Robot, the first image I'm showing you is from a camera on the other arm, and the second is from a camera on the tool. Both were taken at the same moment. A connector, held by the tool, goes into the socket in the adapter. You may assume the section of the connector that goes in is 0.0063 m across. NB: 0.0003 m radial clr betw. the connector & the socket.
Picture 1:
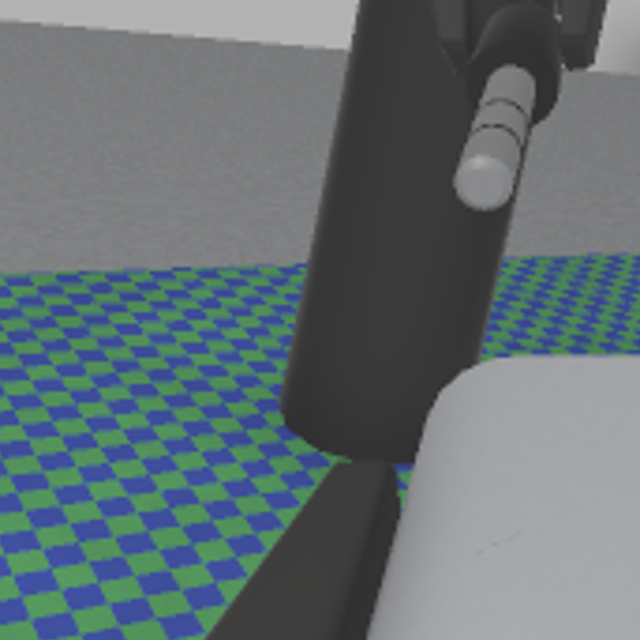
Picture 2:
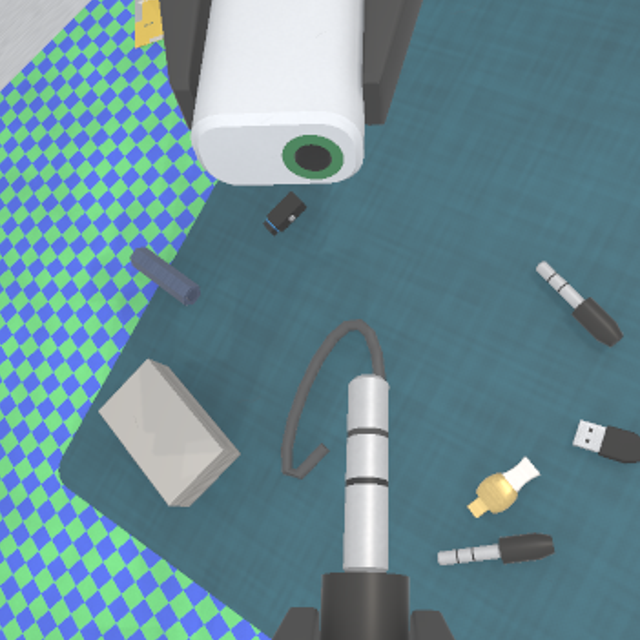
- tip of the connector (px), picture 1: x=482, y=187
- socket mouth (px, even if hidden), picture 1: x=557, y=460
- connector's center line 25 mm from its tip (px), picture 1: x=507, y=100
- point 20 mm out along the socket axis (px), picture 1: x=573, y=315
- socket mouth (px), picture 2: x=313, y=158
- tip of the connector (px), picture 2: x=368, y=379
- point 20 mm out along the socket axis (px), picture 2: x=307, y=247
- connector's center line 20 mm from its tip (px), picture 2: x=366, y=505
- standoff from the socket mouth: 45.3 mm
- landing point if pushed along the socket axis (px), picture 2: x=372, y=155
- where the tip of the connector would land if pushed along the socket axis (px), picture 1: x=404, y=455
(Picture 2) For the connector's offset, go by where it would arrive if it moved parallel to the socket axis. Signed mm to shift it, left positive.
11.1 mm
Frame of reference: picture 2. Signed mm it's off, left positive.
-11.1 mm
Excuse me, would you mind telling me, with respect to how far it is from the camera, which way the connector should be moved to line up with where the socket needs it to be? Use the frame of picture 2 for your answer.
Farther from the camera
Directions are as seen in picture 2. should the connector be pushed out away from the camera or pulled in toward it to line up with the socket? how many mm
pushed out away from the camera, 1.6 mm
